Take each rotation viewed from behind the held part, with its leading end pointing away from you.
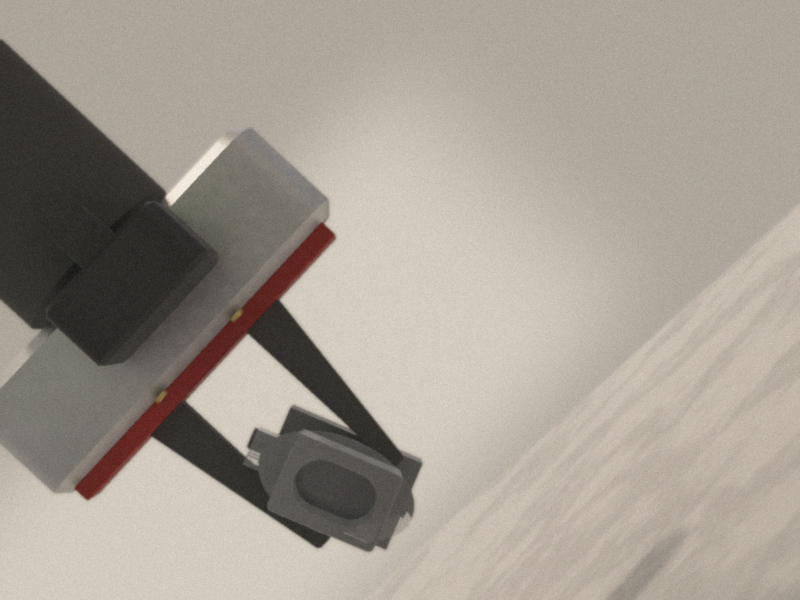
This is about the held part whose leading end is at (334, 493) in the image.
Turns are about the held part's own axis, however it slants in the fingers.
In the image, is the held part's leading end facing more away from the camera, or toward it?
Toward
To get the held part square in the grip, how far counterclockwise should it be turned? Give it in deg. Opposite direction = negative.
19.8
